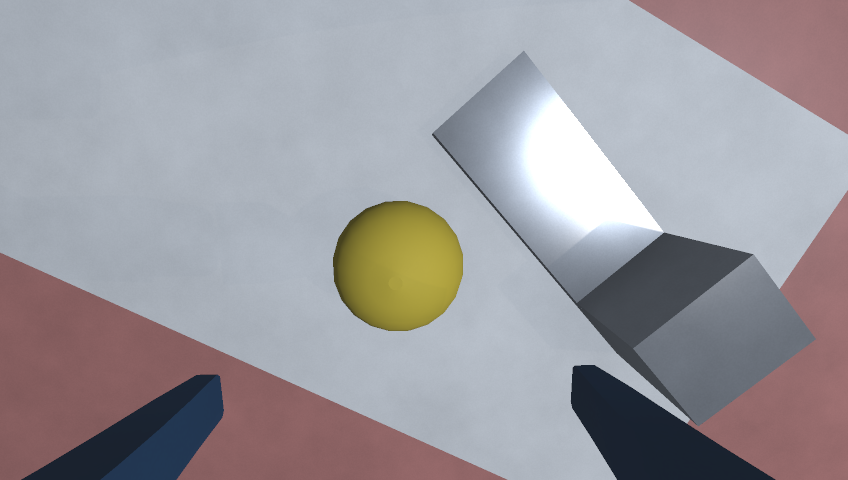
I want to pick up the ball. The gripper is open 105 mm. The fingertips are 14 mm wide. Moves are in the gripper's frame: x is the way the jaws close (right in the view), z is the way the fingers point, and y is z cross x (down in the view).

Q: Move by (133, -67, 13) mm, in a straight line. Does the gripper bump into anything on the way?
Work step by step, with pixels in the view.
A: Path of the gripper's tip: (398, 389) to (823, 157)
Height above the table: 108 mm to 95 mm
Nothing is in the way.
Answer: No.

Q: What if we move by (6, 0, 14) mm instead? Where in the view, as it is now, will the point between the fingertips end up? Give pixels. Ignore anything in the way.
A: (418, 365)

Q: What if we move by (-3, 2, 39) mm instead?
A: (394, 339)

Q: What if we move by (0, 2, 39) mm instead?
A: (402, 339)

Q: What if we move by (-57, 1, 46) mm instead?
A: (266, 334)

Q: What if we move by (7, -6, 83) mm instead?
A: (419, 288)

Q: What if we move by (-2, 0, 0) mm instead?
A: (390, 389)

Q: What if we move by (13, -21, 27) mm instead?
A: (436, 293)

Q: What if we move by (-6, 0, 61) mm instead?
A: (389, 315)
